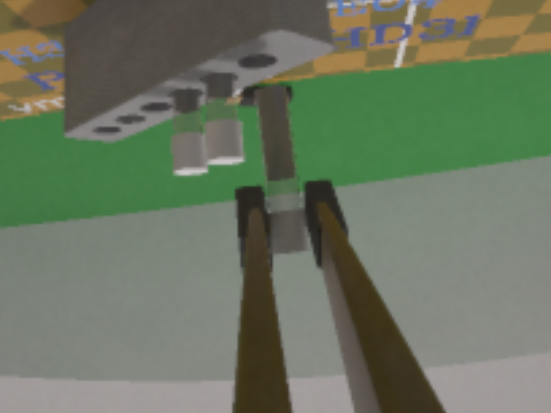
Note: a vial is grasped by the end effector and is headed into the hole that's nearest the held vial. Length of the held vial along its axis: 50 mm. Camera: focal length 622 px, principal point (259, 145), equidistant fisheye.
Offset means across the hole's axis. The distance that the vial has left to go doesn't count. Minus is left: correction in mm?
-3.3 mm
